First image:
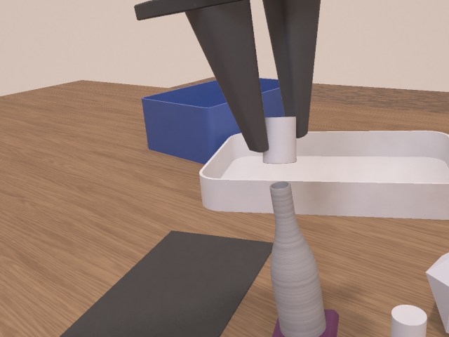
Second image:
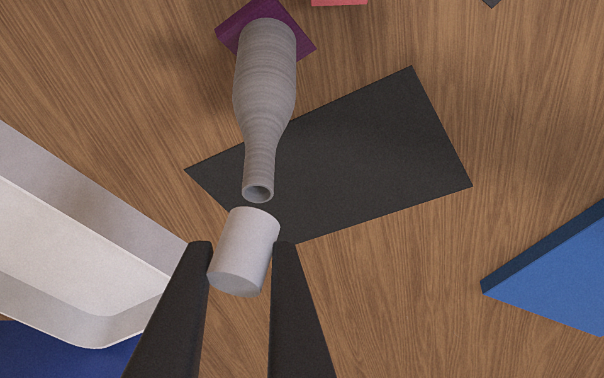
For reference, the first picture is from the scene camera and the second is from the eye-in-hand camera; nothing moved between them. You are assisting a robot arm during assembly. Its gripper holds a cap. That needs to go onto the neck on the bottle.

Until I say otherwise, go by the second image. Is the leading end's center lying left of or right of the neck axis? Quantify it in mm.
Left, 0.2 mm
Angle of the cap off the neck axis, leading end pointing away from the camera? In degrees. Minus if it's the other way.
-6.1
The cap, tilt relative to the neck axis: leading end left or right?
Right
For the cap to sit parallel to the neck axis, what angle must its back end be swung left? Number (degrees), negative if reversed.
-13.1
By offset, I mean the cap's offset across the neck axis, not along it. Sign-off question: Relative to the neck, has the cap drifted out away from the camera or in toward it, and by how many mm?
In toward the camera, 2.8 mm
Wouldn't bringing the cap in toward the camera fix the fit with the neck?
No
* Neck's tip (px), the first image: (279, 185)
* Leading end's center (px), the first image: (279, 162)
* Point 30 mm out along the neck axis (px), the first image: (270, 126)
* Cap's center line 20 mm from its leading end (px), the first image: (278, 120)
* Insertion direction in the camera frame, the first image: [0.18, 0.94, 0.29]
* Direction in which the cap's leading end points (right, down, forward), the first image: [0.03, 0.99, 0.10]
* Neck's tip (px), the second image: (257, 193)
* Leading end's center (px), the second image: (254, 220)
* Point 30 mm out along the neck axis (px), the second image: (251, 276)
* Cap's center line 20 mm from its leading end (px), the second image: (234, 280)
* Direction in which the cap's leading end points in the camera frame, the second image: [0.23, -0.81, 0.54]
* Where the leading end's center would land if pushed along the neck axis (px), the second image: (257, 188)
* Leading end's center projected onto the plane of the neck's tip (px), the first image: (283, 186)
